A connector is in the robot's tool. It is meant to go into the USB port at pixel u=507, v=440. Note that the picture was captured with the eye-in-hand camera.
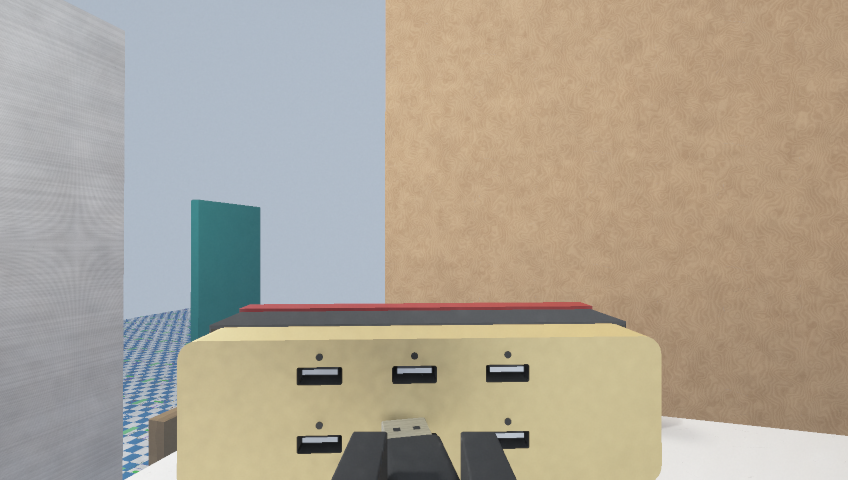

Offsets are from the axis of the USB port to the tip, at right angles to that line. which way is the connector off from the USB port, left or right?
left

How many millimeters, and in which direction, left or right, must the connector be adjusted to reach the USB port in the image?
27.1 mm, right

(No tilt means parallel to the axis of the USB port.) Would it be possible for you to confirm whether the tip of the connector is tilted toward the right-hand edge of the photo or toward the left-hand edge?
It is tilted toward the left-hand edge.

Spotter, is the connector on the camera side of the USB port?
Yes

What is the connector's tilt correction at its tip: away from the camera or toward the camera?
The tip needs 5° away from the camera.

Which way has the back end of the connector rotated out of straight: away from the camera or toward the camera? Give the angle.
Away from the camera, 5°

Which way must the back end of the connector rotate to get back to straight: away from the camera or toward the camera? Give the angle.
Toward the camera, 5°
